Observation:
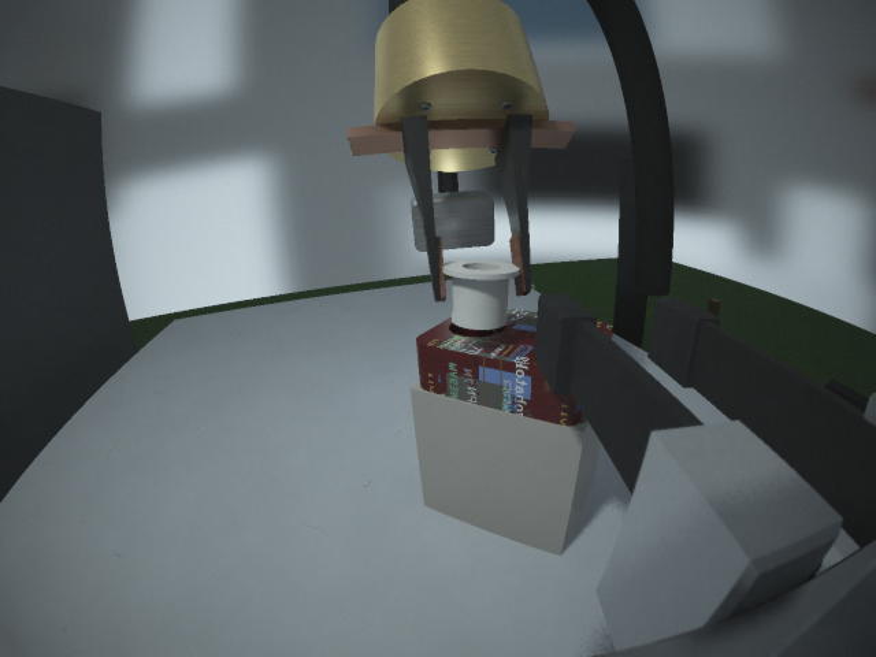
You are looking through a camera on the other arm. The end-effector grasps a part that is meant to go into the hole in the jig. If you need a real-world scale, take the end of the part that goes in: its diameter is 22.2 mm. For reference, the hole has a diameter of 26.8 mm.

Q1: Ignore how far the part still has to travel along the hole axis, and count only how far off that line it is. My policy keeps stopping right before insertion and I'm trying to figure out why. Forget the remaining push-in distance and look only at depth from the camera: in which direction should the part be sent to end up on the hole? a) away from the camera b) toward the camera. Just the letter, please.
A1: a
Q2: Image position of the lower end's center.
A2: [479, 320]
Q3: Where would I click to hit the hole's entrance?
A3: [477, 326]
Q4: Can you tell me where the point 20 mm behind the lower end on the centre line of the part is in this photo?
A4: [480, 271]
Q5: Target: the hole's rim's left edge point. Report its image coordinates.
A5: [448, 327]
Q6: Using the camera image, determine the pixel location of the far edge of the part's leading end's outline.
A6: [478, 312]
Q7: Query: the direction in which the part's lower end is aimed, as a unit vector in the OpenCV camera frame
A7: [-0.01, 0.94, 0.34]
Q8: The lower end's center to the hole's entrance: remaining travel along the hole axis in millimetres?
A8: 10.7 mm
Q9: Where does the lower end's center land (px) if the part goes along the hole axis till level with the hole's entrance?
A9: [479, 344]
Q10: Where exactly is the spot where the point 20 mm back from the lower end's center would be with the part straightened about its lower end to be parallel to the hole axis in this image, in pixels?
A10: [477, 271]
